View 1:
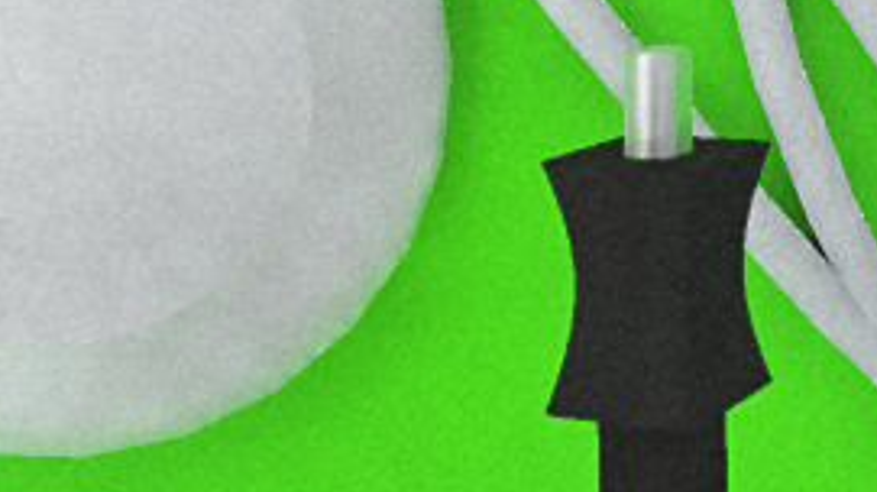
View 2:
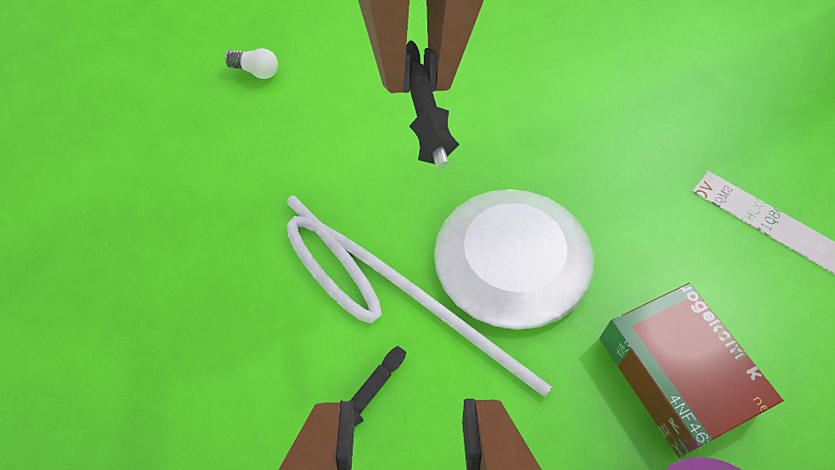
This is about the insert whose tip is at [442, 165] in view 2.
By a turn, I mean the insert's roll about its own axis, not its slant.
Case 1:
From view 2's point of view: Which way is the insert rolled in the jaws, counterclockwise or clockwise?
Clockwise
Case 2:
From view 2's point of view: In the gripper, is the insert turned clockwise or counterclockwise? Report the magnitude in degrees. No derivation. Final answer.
25° clockwise
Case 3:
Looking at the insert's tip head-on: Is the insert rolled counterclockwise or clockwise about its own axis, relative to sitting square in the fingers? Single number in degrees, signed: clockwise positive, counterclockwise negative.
25
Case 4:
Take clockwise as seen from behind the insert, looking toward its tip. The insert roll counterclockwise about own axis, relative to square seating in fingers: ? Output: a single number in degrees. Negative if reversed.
25
